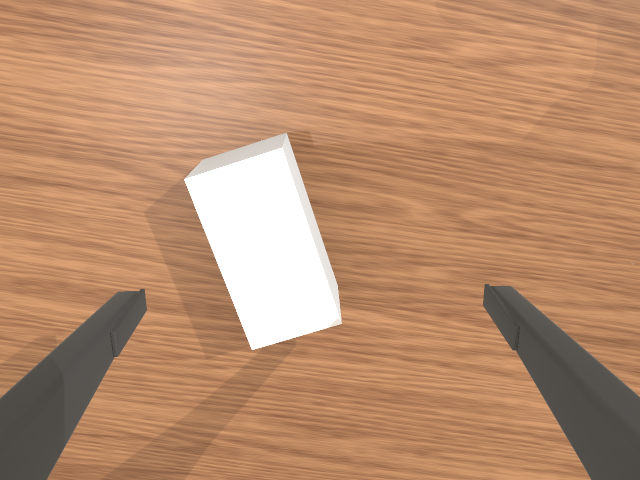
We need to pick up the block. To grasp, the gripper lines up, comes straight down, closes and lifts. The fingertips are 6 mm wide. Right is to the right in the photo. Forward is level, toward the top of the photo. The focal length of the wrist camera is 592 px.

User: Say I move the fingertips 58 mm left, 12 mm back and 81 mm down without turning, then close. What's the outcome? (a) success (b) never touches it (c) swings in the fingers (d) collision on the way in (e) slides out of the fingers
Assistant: d
